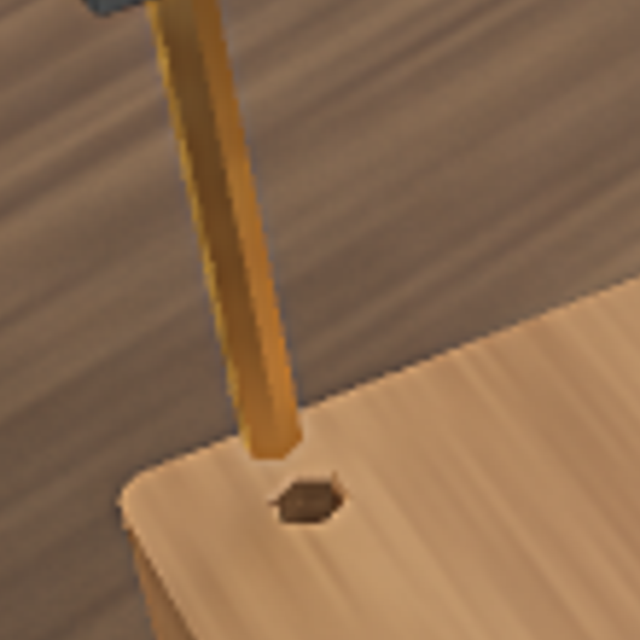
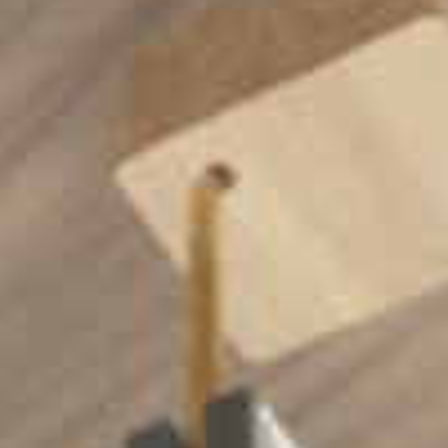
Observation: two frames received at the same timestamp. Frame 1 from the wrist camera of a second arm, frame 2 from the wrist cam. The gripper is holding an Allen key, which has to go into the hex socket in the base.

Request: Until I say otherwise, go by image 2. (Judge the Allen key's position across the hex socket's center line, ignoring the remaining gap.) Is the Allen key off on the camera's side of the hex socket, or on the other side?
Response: the camera's side
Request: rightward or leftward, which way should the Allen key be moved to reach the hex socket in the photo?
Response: rightward
